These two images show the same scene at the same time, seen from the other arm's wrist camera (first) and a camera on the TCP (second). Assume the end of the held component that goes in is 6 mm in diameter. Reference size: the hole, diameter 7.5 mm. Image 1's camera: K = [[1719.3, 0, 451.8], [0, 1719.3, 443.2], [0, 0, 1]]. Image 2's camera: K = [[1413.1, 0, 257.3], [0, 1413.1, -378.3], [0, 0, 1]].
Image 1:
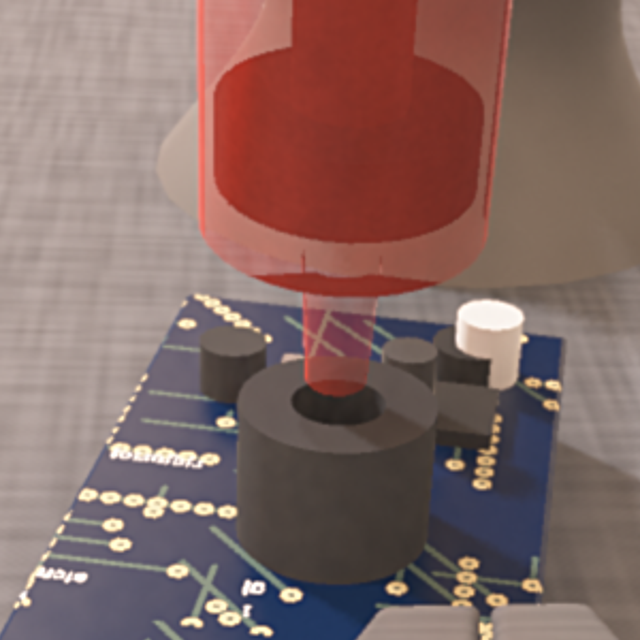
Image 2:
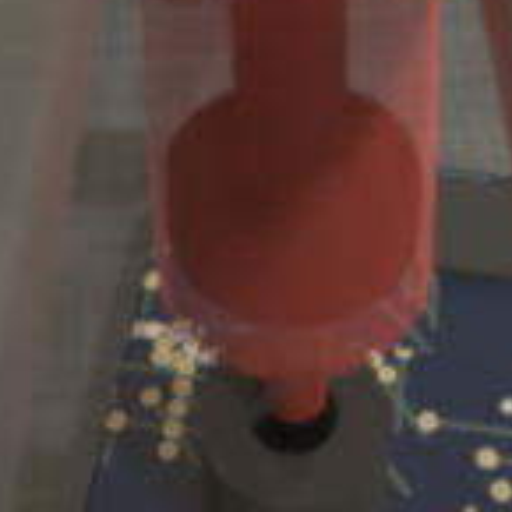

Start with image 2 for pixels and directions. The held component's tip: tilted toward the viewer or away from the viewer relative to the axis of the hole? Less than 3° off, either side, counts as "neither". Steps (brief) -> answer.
Tip at (295, 395)
30 mm back along its center line: (290, 91)
If it were straight, that would be at (290, 126)
The difference has a component of 36.3 px away from the viewer
At about 10.72 px/mm, that's 36.3 / 10.72 = 3.4 mm
Its back end leans asin(3.4 / 30) = 7° that way, so its tip points toward the viewer
Final answer: toward
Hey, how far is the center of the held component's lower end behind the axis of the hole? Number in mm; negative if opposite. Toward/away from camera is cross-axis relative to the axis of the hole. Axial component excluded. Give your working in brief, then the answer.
Image 2: tip at (295, 395), hole at (292, 410)
Image 1: tip at (336, 377), hole at (338, 402)
Let g be the gap along the axis, d the offset away from image 2's camera, and s the offset to the right in image 2
s ≈ 0.3 mm
In image 2 it looks 1.1 mm out along the axis: 0.55 g + 0.84 d = 1.1
In image 1 it looks 1.9 mm out along the axis: 0.87 g - 0.48 d - 0.01 s = 1.9
Solving: g = 2.1 mm, d = -0.1 mm
Final answer: -0.1
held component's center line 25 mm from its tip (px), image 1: (351, 81)
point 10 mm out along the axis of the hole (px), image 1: (344, 286)
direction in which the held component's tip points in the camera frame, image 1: [-0.08, 0.80, 0.60]
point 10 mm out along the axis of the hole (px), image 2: (290, 330)
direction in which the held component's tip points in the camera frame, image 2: [0.02, 0.93, 0.36]
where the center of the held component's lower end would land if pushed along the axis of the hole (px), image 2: (296, 411)
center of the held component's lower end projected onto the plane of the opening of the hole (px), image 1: (334, 401)
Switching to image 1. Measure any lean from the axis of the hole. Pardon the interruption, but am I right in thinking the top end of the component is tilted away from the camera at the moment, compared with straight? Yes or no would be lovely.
No
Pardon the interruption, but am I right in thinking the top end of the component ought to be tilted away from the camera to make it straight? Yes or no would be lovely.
Yes
